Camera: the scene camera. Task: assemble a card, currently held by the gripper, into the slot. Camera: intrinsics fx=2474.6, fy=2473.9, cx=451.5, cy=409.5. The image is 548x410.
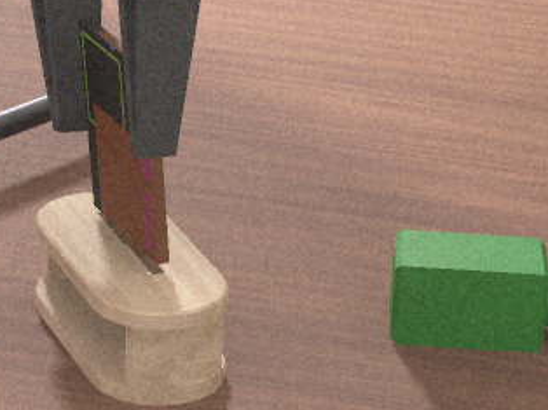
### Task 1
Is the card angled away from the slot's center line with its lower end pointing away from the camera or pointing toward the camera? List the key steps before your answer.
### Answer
If it were straight, the card would be seen about 65° from end-on
It's seen about 63° from end-on
Its tail end leans 65 - 63 = 2° toward the camera, so its lower end points away from the camera
=> away
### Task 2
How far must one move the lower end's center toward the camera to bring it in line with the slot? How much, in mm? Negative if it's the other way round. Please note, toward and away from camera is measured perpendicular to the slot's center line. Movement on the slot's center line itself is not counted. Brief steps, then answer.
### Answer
Lower end at (131, 233), slot at (130, 241)
Gap along the axis ≈ 1.4 mm
Pushed straight in, it lands at (130, 241)
Its miss has a component of 0.1 px away from the camera
Scale that way ≈ 2.68 px/mm
Offset = 0.1 / 2.68 = 0.0 mm
=> 0.0
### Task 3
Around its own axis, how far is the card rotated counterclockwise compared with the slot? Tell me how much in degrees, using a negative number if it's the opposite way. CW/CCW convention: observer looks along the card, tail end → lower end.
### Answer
4
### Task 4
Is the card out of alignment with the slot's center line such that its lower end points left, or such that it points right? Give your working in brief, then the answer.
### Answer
Lower end at (131, 233)
30 mm back along its center line: (117, 56)
If it were straight, that would be at (135, 53)
The difference has a component of 17.7 px left
At about 6.68 px/mm, that's 17.7 / 6.68 = 2.6 mm
Its tail end leans asin(2.6 / 30) = 5° that way, so its lower end points right
=> right
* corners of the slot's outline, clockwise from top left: (96, 212), (111, 210), (165, 272), (150, 274)
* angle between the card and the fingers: 17 degrees
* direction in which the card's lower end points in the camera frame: [0.00, 0.86, 0.52]
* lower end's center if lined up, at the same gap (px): (130, 233)
